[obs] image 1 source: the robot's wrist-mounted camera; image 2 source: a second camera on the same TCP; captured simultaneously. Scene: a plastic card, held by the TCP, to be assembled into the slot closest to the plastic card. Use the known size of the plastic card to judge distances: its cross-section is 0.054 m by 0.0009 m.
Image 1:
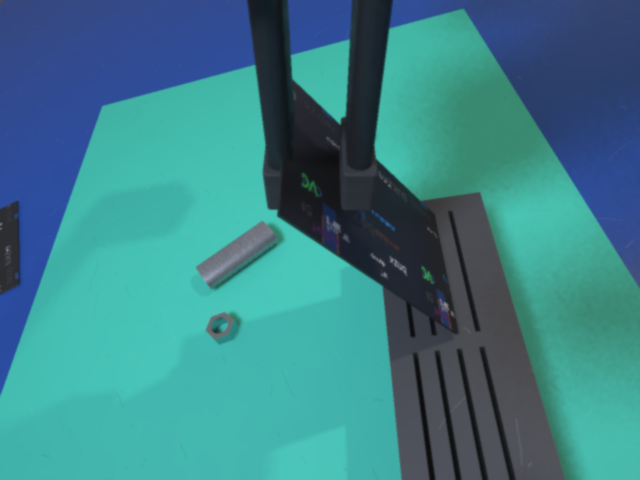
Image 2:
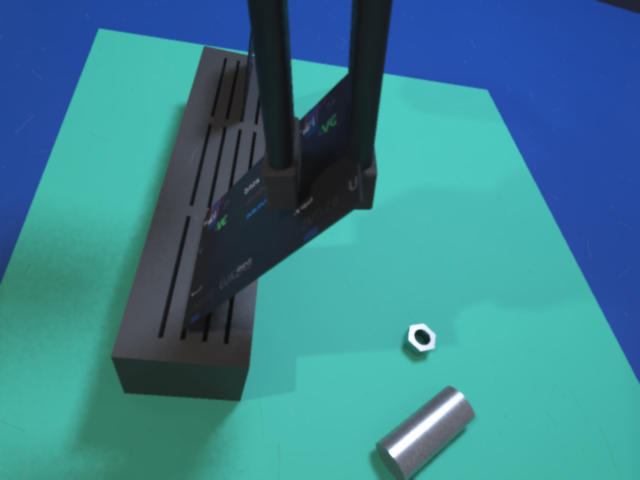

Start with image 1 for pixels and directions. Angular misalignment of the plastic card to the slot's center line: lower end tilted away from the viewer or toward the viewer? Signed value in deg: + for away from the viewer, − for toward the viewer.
5
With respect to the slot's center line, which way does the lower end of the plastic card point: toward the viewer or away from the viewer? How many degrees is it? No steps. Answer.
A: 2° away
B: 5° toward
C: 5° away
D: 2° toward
C
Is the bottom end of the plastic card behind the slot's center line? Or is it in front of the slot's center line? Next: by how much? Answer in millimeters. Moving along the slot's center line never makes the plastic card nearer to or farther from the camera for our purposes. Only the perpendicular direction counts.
1.9 mm in front
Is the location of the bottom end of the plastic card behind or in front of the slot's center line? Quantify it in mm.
1.9 mm in front
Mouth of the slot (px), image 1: (442, 267)
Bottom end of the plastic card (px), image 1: (443, 268)
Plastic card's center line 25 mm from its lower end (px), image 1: (408, 239)
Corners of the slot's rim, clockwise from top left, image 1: (430, 214), (434, 214), (458, 331), (453, 332)
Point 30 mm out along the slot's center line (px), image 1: (442, 219)
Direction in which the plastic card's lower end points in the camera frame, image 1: [0.66, 0.44, 0.61]
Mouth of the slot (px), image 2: (195, 273)
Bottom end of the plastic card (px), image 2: (196, 265)
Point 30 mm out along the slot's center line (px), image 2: (196, 224)
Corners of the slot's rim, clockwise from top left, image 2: (204, 219), (208, 219), (185, 338), (180, 338)
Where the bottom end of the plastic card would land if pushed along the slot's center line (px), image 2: (196, 269)
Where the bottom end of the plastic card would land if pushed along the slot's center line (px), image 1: (443, 271)
